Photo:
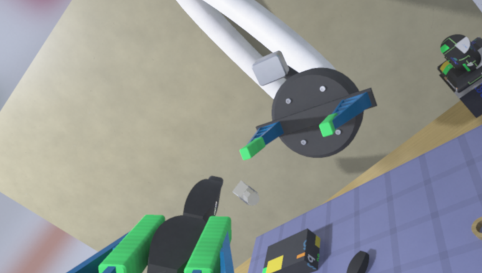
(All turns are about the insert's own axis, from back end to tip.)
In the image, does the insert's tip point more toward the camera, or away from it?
away
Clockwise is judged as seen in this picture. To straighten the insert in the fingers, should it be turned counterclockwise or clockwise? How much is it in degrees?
counterclockwise, 11°
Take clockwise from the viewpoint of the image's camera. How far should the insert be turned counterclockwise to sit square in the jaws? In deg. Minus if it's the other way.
11
